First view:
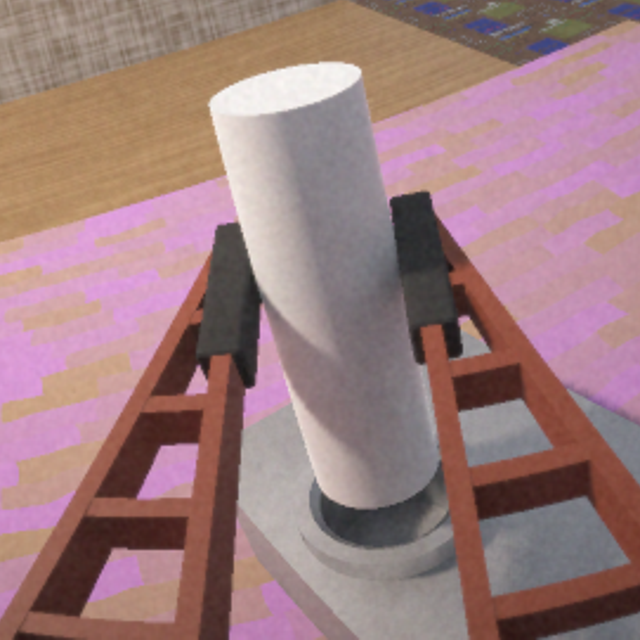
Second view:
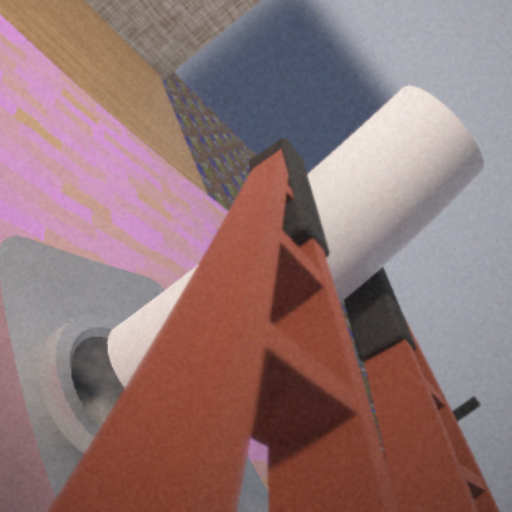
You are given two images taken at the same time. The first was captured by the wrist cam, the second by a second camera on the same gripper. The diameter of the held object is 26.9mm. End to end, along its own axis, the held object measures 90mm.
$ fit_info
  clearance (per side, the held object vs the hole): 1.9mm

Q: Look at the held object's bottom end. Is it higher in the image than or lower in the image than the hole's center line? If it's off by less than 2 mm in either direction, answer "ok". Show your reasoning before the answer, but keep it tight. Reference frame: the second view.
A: Tip at [148, 370], hole at [123, 384]
Gap along the axis ≈ 9.5 mm
Pushed straight in, it lands at [123, 383]
Its miss has a component of 1.2 px up in the image
Scale that way ≈ 3.83 px/mm
Offset = 1.2 / 3.83 = 0.3 mm
Final answer: ok

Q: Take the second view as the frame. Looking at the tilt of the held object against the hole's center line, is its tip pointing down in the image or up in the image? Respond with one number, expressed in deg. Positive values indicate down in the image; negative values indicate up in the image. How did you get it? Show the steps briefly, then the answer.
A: Tip at [148, 370]
50 mm back along its center line: [309, 250]
If it were straight, that would be at [317, 263]
The difference has a component of 15.1 px up in the image
At about 4.51 px/mm, that's 15.1 / 4.51 = 3.3 mm
Its tail end leans asin(3.3 / 50) = 4° that way, so its tip points down in the image
Final answer: 4

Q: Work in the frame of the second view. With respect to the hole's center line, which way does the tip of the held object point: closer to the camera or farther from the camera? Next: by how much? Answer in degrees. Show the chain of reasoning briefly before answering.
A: Tip at [148, 370]
50 mm back along its center line: [309, 250]
If it were straight, that would be at [317, 263]
The difference has a component of 2.9 px farther from the camera
At about 0.75 px/mm, that's 2.9 / 0.75 = 3.9 mm
Its tail end leans asin(3.9 / 50) = 4° that way, so its tip points closer to the camera
Final answer: closer, 4 degrees
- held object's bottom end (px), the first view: [377, 465]
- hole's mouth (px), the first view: [384, 489]
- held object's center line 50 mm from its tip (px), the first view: [331, 285]
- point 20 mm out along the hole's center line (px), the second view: [180, 353]
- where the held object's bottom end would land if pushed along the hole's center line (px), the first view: [383, 488]

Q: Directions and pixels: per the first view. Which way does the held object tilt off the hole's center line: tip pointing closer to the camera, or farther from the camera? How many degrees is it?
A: closer, 6 degrees
